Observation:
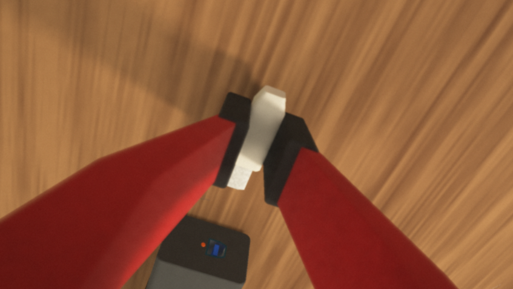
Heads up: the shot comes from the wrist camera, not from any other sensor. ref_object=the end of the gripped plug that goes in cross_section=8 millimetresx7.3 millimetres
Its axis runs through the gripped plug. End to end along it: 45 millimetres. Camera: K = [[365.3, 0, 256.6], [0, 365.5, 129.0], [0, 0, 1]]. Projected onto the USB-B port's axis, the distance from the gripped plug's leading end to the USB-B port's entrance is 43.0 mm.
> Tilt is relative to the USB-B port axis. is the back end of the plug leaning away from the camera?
yes
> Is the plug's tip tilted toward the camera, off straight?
Yes.
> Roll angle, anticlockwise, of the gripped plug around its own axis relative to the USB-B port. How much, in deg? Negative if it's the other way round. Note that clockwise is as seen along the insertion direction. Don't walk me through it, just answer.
-1
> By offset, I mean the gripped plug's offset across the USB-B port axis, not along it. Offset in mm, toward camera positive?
1.8 mm
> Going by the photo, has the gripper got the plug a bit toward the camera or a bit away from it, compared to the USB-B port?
A bit toward the camera, 1.8 mm.
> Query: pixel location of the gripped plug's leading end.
(236, 183)
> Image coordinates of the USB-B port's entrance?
(216, 248)
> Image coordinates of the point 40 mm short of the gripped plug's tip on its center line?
(270, 102)
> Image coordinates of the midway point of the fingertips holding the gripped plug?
(257, 130)
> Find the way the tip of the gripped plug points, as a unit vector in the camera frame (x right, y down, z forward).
[-0.34, 0.82, 0.46]
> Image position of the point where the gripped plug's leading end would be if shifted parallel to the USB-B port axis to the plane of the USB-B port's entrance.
(208, 248)
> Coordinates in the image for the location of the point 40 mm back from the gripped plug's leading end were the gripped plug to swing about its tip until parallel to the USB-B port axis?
(270, 104)
